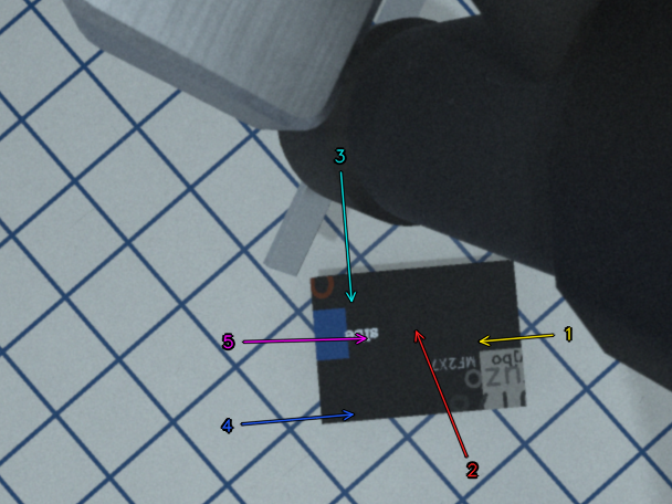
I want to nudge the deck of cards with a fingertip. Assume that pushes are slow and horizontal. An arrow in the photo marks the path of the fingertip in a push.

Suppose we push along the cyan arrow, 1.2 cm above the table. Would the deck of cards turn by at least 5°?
Yes.
